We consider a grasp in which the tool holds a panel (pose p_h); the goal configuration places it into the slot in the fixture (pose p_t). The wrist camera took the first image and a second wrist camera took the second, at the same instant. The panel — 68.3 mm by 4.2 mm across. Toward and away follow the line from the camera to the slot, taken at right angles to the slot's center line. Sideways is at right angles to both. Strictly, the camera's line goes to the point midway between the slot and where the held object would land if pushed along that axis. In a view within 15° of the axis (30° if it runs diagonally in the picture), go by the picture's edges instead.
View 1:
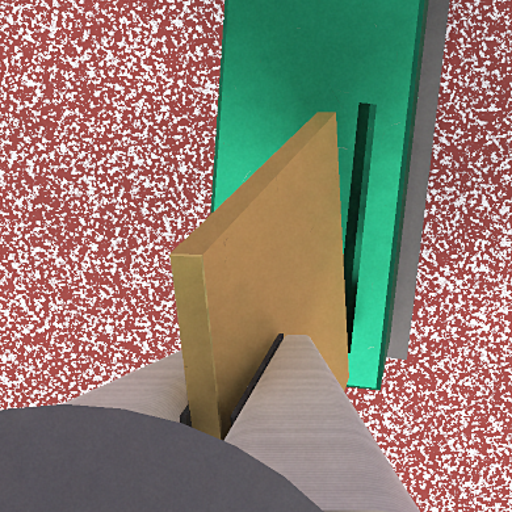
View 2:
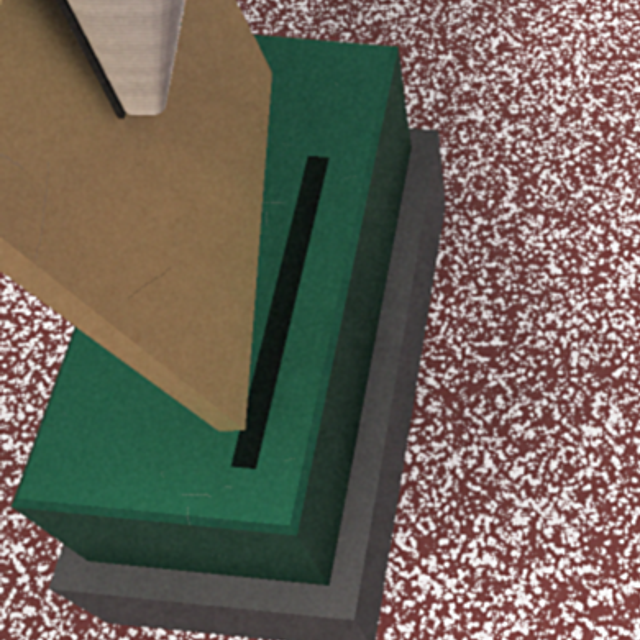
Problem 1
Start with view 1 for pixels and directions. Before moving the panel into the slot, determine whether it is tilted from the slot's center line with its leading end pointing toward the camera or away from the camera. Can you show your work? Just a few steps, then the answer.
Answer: Leading end at (334, 252)
30 mm back along its center line: (303, 310)
If it were straight, that would be at (312, 292)
The difference has a component of 20.8 px away from the camera
At about 4.72 px/mm, that's 20.8 / 4.72 = 4.4 mm
Its rear end leans asin(4.4 / 30) = 8° that way, so its leading end points toward the camera
Answer: Toward
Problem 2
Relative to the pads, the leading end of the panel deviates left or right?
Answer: Right
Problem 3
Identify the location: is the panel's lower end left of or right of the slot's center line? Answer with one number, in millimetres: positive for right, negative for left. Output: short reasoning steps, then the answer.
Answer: Leading end at (334, 252), slot at (354, 231)
Gap along the axis ≈ 21.1 mm
Pushed straight in, it lands at (345, 230)
Its miss has a component of 8.4 px left
Scale that way ≈ 3.77 px/mm
Offset = 8.4 / 3.77 = 2.2 mm
Answer: -2.2
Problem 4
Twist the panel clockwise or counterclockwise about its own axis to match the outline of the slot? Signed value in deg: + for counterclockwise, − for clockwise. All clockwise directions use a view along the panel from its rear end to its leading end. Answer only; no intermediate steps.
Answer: -7
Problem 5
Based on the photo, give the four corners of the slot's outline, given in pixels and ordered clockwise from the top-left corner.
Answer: (358, 102), (376, 104), (350, 353), (333, 351)
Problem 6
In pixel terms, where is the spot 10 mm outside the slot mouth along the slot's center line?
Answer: (350, 241)
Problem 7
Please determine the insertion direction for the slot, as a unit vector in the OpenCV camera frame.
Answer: [0.00, -0.18, 0.98]
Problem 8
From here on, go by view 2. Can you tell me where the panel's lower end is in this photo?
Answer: (247, 239)
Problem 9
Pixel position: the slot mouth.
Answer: (284, 298)
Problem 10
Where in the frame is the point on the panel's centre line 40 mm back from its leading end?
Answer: (159, 118)
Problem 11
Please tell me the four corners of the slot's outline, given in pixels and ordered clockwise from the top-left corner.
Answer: (307, 155), (329, 157), (256, 469), (230, 466)
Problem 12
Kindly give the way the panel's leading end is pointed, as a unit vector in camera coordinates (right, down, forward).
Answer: [0.05, 0.37, 0.93]
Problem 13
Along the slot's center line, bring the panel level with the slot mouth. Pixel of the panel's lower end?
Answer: (272, 297)
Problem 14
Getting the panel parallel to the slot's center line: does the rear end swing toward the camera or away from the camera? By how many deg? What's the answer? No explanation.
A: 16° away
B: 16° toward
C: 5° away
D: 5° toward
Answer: C
